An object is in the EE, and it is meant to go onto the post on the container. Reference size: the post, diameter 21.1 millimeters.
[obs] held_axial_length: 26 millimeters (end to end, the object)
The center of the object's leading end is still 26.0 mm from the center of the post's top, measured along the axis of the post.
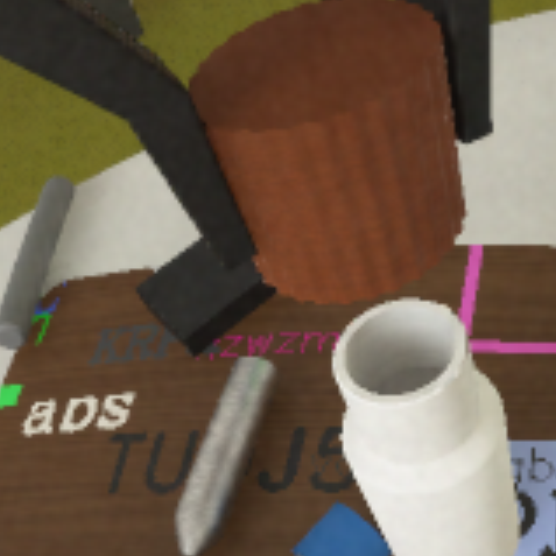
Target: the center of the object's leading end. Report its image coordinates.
(358, 224)

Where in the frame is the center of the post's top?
(399, 348)

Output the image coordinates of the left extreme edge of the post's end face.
(335, 369)

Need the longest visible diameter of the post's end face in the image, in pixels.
134

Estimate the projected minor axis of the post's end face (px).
100

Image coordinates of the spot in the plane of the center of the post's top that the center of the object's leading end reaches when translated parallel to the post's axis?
(394, 346)

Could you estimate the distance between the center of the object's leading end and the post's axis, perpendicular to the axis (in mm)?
1.1

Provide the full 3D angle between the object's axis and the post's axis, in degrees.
0
